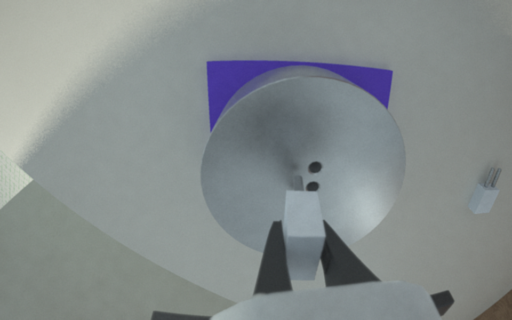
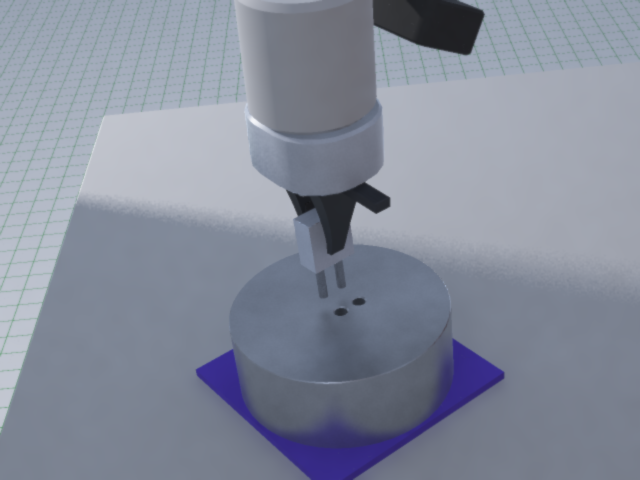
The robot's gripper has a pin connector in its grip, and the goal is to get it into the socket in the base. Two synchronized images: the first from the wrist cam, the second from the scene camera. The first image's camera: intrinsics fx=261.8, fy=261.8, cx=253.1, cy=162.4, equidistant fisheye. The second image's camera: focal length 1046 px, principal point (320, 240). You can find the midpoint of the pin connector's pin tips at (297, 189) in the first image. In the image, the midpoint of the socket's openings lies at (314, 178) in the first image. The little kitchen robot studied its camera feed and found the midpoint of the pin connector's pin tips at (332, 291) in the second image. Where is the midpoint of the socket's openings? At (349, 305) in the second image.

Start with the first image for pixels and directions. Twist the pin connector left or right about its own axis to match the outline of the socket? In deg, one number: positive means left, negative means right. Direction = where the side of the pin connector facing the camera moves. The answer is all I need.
0
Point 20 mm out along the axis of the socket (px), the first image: (320, 200)
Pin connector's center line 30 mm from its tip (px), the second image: (325, 242)
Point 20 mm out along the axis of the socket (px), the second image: (346, 274)
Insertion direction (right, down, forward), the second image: [0.10, 0.82, 0.56]
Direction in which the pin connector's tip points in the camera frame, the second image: [0.13, 0.84, 0.52]
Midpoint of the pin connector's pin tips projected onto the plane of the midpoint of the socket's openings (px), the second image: (333, 300)
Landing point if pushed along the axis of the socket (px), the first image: (295, 182)
